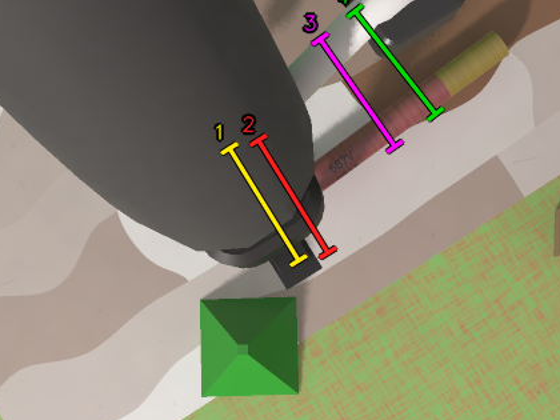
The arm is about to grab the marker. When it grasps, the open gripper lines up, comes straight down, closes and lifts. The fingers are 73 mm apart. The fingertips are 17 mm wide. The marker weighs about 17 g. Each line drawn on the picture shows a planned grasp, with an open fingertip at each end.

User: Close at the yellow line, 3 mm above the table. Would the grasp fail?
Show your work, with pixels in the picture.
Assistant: Open fingertips: [229, 148] and [298, 260]
Way in: clear.
Between the pads: nothing. They close 9 mm to the side of it.
Answer: Yes.
